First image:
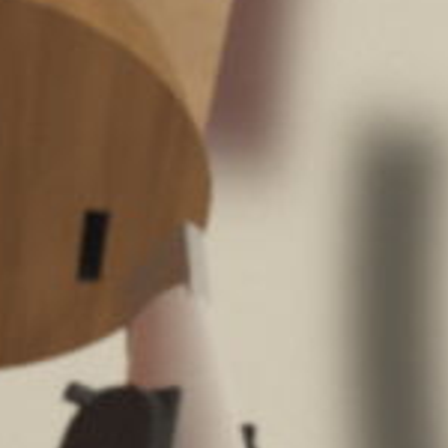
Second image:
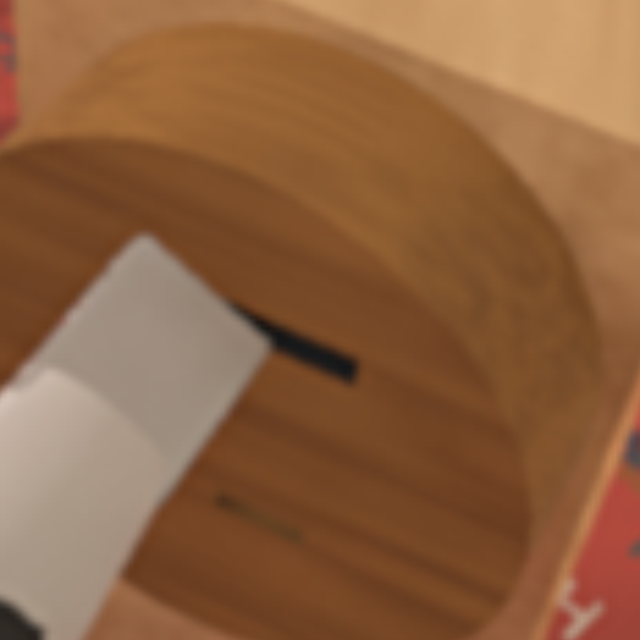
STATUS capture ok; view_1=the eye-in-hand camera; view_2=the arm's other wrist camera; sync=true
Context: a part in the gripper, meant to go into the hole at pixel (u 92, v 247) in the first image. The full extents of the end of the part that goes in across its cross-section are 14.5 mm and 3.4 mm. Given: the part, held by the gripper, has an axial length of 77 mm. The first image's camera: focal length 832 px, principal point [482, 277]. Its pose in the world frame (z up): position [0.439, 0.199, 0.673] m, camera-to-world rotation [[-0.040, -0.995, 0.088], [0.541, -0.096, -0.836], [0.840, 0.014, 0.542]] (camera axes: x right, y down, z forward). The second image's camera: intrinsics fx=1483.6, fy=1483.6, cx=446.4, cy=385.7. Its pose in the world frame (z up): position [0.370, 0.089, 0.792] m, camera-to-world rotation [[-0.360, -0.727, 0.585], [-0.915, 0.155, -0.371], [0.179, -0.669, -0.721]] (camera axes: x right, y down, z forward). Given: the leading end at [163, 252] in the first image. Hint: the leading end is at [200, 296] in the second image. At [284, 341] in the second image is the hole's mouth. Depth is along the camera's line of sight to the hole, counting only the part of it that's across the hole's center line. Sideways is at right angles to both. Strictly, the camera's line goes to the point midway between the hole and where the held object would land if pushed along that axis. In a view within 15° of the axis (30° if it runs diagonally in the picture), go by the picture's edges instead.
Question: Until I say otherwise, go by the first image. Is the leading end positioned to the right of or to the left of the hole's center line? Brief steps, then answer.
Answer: Leading end at [163, 252], hole at [92, 247]
Gap along the axis ≈ 7.5 mm
Pushed straight in, it lands at [156, 224]
Its miss has a component of 67.4 px right
Scale that way ≈ 6.57 px/mm
Offset = 67.4 / 6.57 = 10.3 mm
Final answer: right
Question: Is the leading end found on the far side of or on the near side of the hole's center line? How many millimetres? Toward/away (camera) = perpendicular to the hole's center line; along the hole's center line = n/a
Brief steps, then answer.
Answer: The first image: leading end at [163, 252], hole at [92, 247]
The second image: leading end at [200, 296], hole at [284, 341]
Let g be the gap along the axis, d the offset away from the first image's camera, and s the offset to the right in the first image
s ≈ 10.2 mm
In the first image it looks 2.3 mm out along the axis: 0.62 g + 0.78 d - 0.04 s = 2.3
In the second image it looks 1.2 mm out along the axis: 0.76 g - 0.37 d - 0.53 s = 1.2
Solving: g = 7.5 mm, d = -2.5 mm
Final answer: near side, 2.5 mm
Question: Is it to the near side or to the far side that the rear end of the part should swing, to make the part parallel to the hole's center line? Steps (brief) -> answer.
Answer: If it were straight, the part would be seen about 40° from end-on
It's seen about 37° from end-on
Its rear end leans 40 - 37 = 3° to the near side, so its leading end points to the far side
Final answer: far side
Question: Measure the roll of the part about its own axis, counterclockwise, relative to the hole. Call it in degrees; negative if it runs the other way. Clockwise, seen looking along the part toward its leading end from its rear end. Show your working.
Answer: Across its leading end, its midline runs from [155, 247] to [172, 257]
Matched to the hole, that would run from [153, 251] to [174, 253]
So it's rolled about 30° clockwise
Final answer: -30
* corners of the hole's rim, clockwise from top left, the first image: [84, 209], [110, 210], [100, 282], [75, 282]
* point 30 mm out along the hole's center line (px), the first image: [114, 379]
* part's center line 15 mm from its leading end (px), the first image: [167, 314]
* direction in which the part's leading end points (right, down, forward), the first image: [-0.31, -0.63, 0.72]
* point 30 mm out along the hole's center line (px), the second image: [110, 572]
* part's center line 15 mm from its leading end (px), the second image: [103, 421]
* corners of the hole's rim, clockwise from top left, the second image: [214, 295], [360, 359], [354, 387], [211, 324]
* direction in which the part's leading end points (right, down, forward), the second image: [0.42, -0.70, 0.58]
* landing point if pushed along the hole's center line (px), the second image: [243, 246]
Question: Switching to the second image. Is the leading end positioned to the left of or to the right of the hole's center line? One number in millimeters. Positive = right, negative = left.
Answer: -8.2
